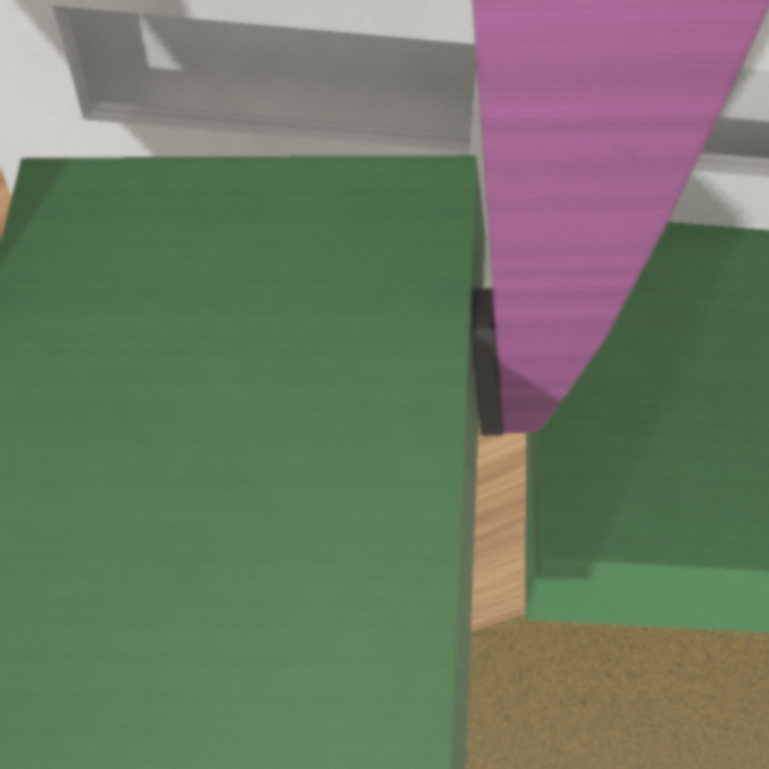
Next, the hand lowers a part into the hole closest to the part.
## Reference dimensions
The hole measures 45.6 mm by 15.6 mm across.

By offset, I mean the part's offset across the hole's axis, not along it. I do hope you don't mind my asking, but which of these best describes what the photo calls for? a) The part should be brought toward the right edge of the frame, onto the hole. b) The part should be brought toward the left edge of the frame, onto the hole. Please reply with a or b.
b
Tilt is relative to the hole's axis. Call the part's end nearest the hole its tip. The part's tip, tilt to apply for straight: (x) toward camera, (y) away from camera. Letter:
y
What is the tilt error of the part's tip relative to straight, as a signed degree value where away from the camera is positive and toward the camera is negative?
-12°
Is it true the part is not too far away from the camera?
Yes
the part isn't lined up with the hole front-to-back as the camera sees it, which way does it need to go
back, away from the camera
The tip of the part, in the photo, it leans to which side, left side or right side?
left
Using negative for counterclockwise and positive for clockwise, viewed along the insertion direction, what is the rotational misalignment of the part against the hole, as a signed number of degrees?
-8°
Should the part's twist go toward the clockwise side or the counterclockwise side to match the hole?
clockwise
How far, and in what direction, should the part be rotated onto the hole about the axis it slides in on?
8 degrees clockwise
